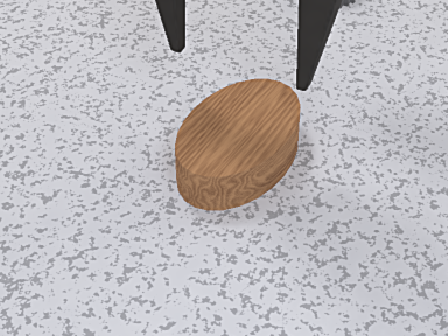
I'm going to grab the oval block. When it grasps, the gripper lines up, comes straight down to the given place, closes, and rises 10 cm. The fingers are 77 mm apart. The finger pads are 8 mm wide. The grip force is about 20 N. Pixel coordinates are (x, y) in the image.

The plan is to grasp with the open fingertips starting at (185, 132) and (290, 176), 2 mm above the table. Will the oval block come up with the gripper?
Yes.
